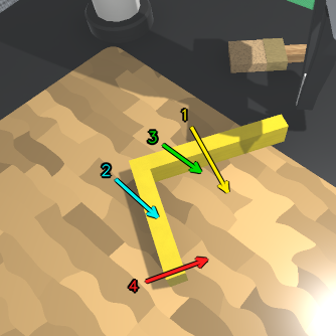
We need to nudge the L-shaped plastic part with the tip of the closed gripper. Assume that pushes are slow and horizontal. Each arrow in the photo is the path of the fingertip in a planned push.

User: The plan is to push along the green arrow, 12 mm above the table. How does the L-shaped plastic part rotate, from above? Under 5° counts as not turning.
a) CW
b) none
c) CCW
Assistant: a
